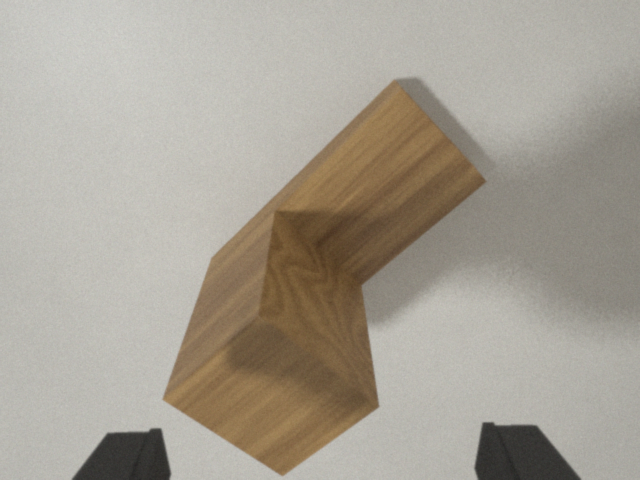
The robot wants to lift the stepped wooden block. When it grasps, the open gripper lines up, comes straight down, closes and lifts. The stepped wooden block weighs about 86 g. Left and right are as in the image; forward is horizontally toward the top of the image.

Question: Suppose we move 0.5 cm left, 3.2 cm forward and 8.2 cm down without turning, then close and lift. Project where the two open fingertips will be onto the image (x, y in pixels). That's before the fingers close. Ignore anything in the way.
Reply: (204, 148) and (399, 145)

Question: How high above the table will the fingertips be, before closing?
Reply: 2.0 cm

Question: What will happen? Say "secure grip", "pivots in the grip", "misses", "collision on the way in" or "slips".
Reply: misses

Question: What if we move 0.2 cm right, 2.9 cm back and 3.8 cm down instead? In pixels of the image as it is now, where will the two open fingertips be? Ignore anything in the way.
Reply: (221, 409) and (430, 406)

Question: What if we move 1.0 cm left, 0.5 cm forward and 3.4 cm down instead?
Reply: (158, 318) and (400, 314)

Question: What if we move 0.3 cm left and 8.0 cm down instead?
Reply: (220, 245) and (400, 242)

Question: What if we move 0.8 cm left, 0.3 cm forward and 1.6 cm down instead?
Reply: (145, 380) and (420, 375)
